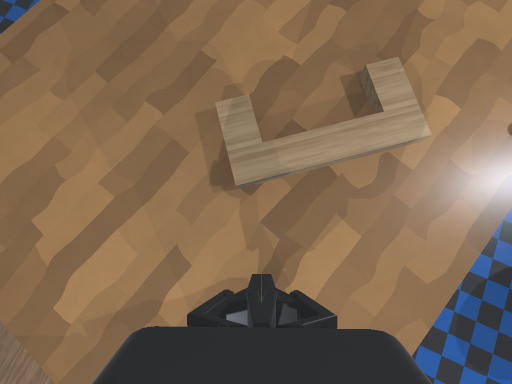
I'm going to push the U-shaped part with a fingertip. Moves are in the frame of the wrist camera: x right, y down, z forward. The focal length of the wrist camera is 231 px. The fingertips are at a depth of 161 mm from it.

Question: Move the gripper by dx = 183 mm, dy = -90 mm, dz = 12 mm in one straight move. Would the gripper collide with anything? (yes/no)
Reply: no
